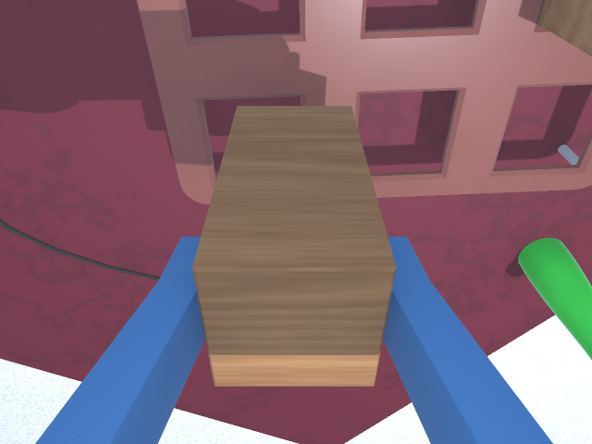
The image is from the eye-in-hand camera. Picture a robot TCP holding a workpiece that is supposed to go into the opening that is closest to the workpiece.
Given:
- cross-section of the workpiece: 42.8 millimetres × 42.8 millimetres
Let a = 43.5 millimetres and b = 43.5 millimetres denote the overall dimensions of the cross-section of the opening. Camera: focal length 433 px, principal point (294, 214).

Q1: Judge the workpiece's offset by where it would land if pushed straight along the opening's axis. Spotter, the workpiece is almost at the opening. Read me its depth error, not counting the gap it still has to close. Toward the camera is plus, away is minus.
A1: +10 mm
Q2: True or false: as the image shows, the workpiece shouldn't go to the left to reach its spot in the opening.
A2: False
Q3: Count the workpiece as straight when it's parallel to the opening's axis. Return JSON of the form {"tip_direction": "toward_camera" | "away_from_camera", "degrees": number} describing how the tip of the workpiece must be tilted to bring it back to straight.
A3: {"tip_direction": "toward_camera", "degrees": 3}
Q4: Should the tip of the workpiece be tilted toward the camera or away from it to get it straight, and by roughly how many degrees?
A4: Toward the camera, 3°
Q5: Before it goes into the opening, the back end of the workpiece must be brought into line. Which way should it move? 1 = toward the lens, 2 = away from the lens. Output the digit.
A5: 2
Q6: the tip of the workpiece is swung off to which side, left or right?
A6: right
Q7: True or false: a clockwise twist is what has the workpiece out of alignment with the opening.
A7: True
